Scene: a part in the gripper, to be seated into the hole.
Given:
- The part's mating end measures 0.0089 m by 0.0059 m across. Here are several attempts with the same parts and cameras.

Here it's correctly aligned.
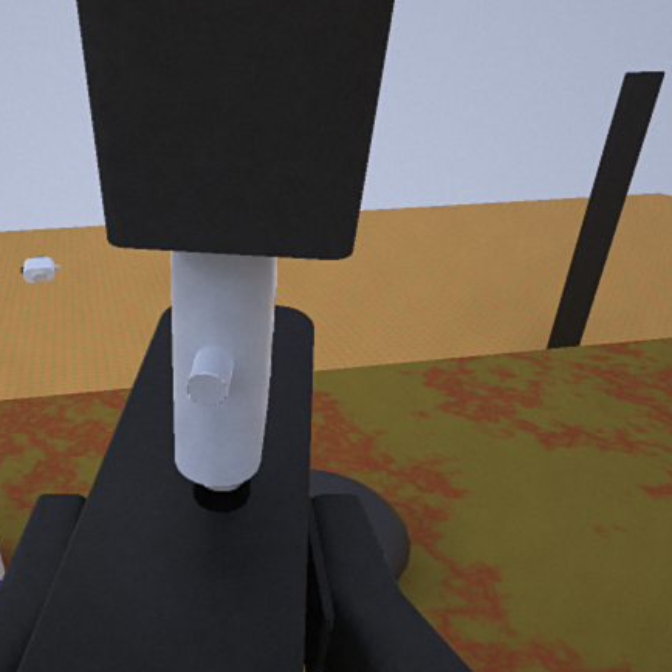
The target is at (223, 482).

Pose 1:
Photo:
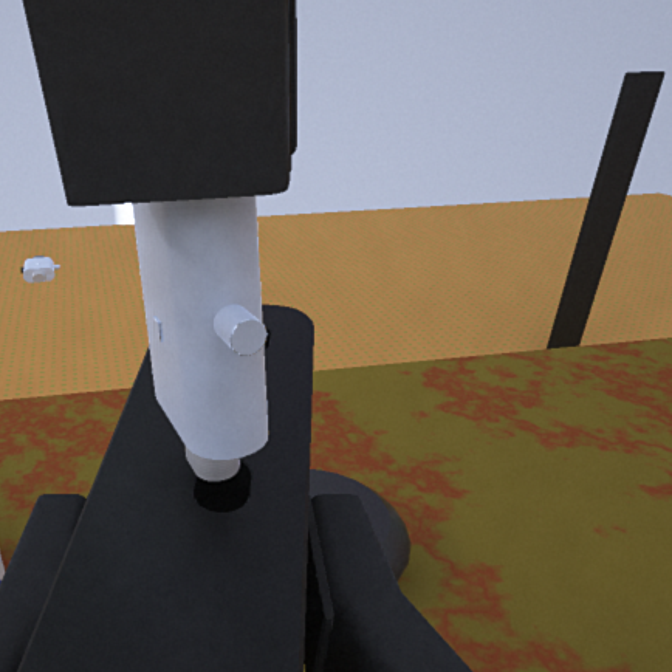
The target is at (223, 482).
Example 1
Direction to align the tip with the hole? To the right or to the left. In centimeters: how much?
Right, 0.14 cm

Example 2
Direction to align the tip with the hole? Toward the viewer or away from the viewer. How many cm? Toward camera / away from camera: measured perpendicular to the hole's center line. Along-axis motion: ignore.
Toward, 0.10 cm

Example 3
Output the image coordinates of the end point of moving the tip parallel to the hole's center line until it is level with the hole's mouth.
(212, 476)

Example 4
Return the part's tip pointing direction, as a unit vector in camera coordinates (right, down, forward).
[0.09, 0.86, 0.51]

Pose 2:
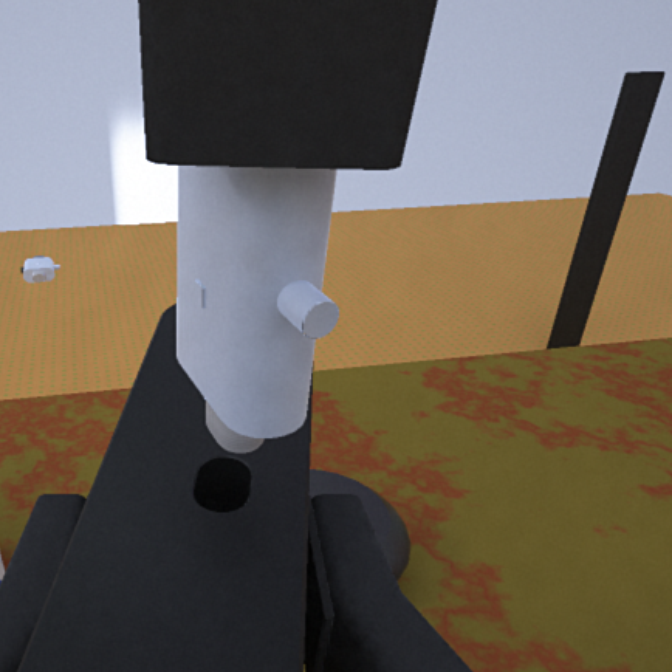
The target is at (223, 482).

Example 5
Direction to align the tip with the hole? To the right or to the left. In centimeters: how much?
Left, 0.12 cm

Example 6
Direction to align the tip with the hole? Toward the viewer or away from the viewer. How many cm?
Toward, 0.11 cm

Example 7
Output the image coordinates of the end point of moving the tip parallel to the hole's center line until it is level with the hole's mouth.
(232, 476)

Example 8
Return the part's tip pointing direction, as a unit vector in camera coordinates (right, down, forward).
[0.00, 0.79, 0.61]

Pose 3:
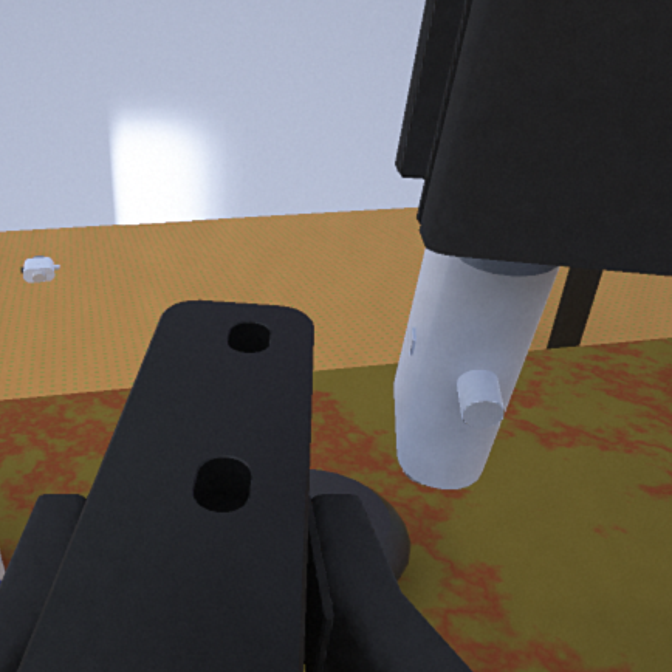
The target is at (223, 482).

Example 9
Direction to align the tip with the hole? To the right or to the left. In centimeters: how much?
Left, 2.49 cm

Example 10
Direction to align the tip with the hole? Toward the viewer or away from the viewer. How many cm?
Toward, 1.01 cm

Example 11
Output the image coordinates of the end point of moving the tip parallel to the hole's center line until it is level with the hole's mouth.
(422, 464)

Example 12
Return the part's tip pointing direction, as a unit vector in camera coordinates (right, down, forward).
[0.06, 0.71, 0.70]

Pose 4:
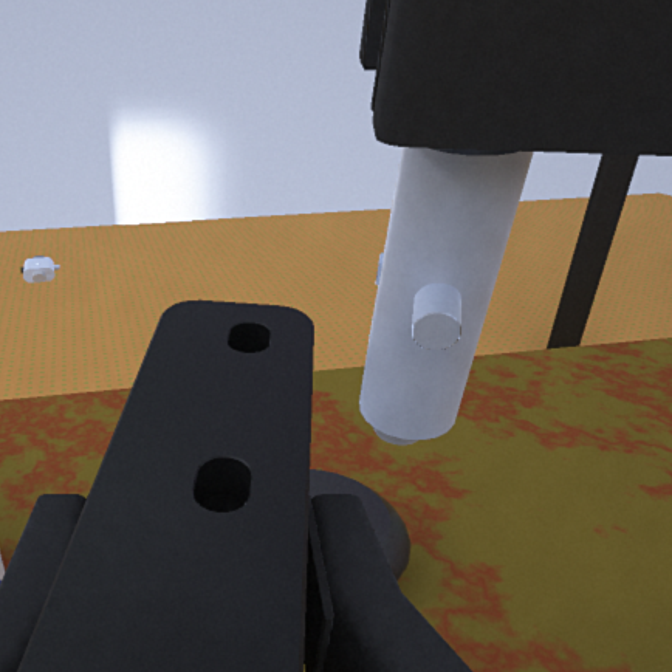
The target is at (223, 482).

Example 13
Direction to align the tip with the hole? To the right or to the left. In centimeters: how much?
Left, 2.01 cm

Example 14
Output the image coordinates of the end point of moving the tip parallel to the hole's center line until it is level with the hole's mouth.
(382, 485)

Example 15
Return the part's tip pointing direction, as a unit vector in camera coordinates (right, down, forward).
[0.06, 0.73, 0.68]

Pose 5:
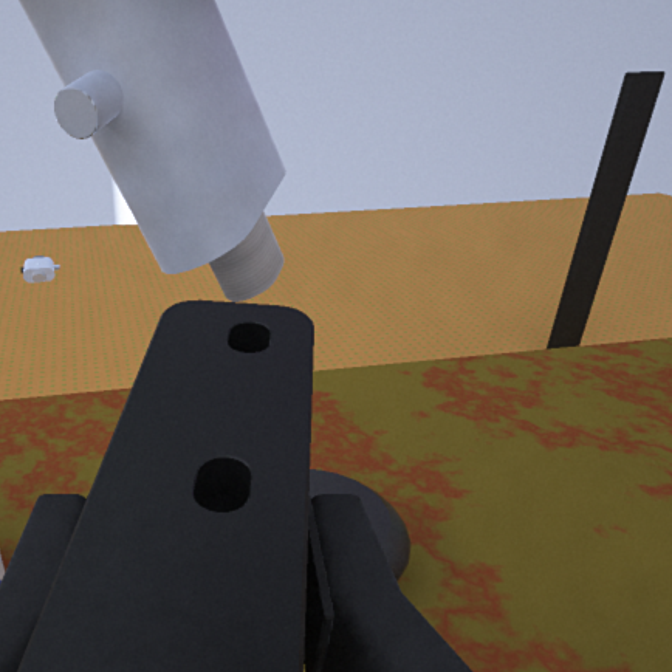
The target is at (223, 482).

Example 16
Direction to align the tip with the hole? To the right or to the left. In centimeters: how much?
Left, 0.29 cm

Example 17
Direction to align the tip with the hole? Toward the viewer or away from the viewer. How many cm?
Toward, 0.31 cm

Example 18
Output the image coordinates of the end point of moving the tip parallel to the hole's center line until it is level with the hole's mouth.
(245, 467)

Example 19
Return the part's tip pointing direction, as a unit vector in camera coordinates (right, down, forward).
[0.45, 0.74, 0.49]

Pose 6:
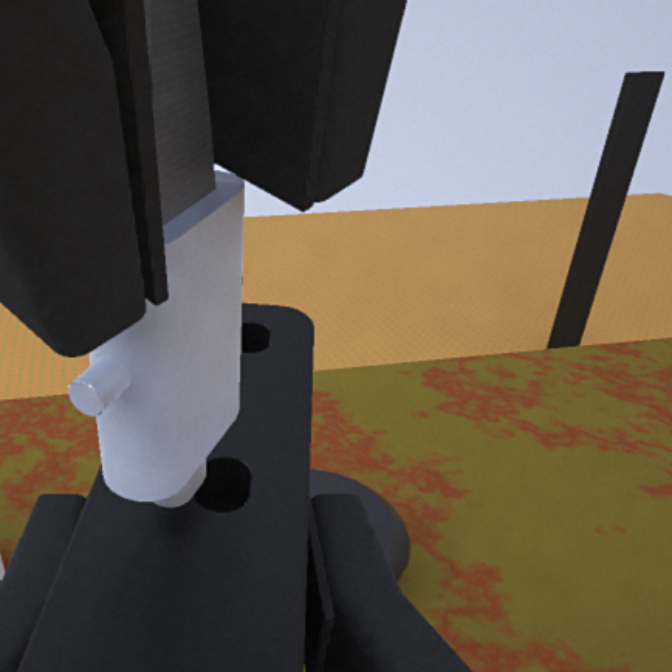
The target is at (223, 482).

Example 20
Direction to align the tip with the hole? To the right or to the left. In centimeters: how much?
Right, 0.59 cm

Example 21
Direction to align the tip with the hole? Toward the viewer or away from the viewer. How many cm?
Away, 0.30 cm

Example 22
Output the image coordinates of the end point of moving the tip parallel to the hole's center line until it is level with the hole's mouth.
(177, 499)

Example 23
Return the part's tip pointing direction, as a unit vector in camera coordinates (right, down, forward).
[0.01, 0.78, 0.63]
